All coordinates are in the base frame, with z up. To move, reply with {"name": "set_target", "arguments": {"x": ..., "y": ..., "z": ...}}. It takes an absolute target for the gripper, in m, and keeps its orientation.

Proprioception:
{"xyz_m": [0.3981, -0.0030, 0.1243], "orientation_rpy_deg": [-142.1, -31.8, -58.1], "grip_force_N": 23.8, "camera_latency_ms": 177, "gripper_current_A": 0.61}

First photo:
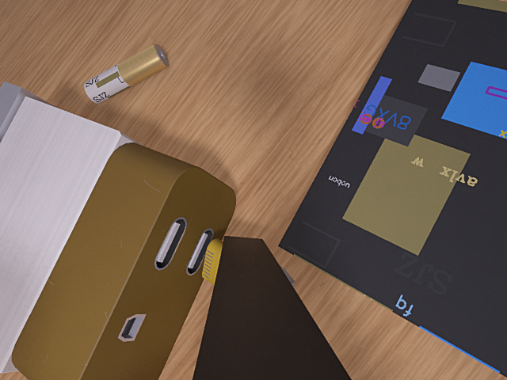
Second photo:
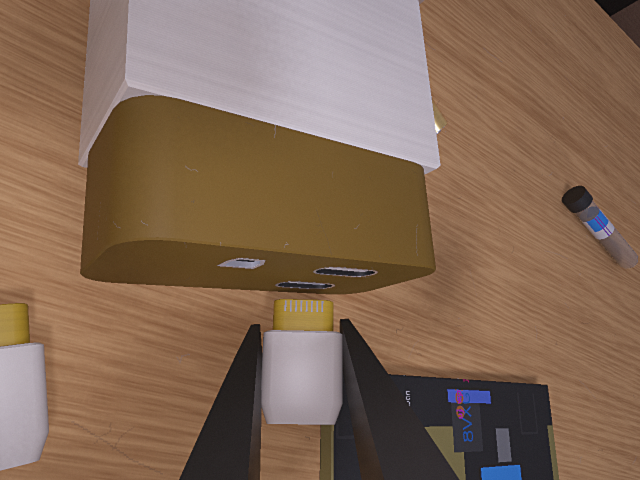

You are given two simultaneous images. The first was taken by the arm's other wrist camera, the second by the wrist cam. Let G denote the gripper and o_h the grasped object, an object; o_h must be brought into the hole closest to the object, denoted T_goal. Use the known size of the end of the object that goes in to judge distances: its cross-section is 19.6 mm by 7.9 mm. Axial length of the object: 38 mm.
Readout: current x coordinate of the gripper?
0.3981 m

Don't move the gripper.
{"name": "set_target", "arguments": {"x": 0.3981, "y": -0.0030, "z": 0.1243}}
